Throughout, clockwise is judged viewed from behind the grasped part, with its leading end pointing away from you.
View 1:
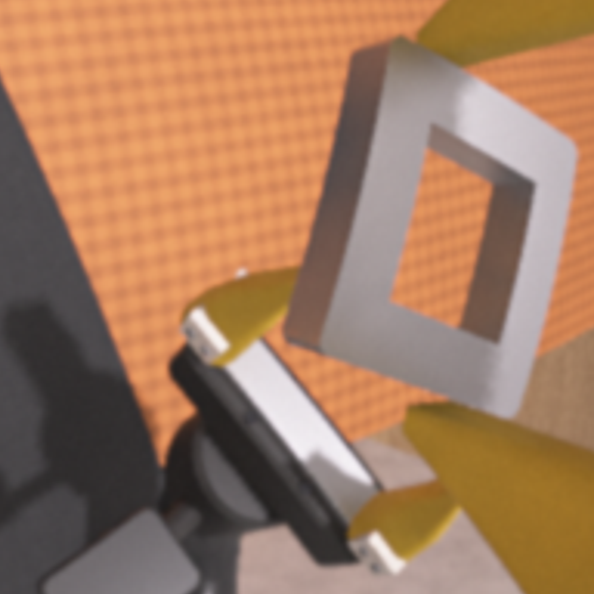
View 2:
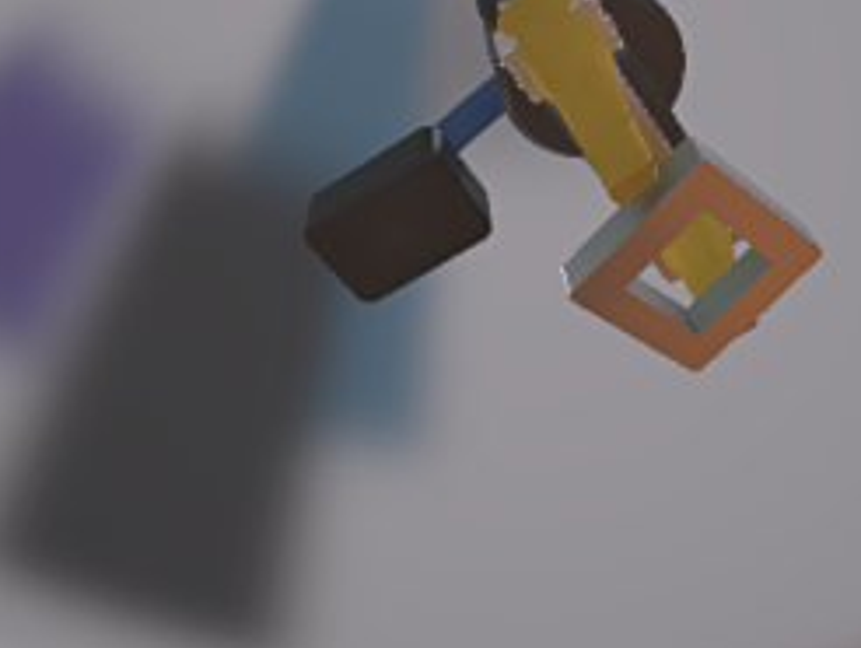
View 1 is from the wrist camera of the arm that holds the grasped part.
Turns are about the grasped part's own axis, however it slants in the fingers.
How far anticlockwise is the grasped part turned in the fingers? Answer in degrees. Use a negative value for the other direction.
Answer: -16

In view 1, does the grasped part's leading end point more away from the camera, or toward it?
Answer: Away
